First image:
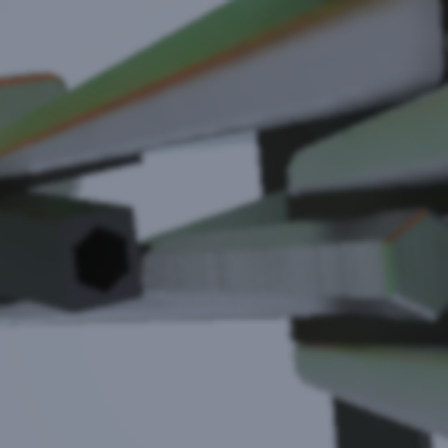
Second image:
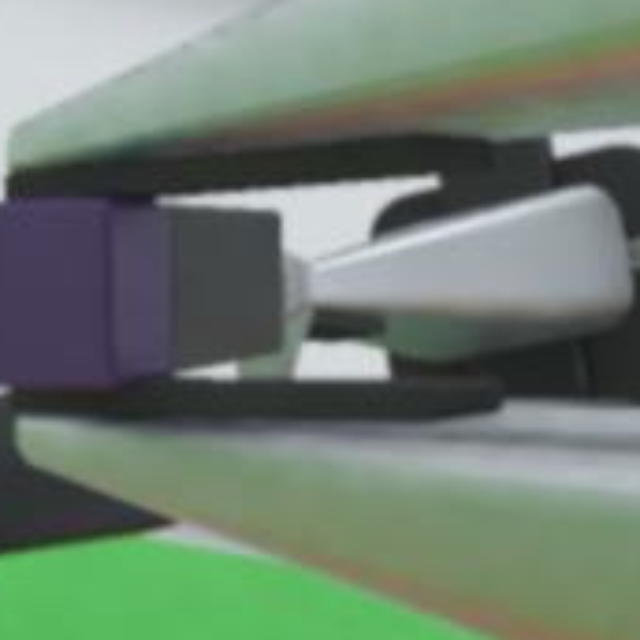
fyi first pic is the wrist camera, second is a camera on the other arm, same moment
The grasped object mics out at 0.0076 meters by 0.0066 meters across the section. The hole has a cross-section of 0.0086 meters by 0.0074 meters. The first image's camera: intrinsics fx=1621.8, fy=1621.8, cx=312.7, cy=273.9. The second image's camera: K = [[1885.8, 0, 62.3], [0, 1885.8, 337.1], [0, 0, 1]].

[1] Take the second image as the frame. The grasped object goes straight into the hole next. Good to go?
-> No. Tilt the grasped object's tail end 8.9° toward the top of the picture and 17.3° nearer to the camera, pivoting on its tip. Roll it 4.4° anticlockwise, as seen from its tail end. Then push it straight in.
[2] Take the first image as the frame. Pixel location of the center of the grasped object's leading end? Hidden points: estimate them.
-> [172, 271]
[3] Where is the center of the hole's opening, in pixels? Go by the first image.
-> [101, 259]
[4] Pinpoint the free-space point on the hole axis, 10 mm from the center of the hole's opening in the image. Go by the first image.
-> [144, 268]
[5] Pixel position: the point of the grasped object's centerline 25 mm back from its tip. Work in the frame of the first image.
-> [233, 269]
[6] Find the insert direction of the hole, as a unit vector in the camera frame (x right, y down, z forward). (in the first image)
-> [-0.59, -0.11, 0.80]
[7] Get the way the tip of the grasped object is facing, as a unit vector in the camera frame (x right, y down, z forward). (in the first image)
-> [-0.32, 0.00, 0.95]
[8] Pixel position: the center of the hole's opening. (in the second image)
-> [221, 282]
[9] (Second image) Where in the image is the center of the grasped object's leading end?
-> [276, 283]
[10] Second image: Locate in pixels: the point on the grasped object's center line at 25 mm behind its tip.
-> [270, 321]
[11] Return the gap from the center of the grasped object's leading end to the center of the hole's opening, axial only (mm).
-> 16
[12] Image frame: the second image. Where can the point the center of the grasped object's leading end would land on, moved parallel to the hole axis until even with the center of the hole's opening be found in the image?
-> [223, 286]
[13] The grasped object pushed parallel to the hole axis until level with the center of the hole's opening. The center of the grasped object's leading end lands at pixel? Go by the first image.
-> [102, 256]
